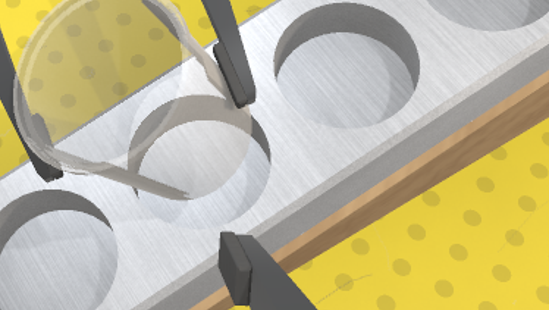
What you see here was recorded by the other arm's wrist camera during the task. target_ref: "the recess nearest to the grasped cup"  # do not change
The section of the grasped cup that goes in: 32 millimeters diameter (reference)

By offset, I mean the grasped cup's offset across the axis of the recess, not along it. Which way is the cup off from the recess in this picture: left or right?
left

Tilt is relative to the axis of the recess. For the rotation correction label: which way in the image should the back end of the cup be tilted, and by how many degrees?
Right, 20°
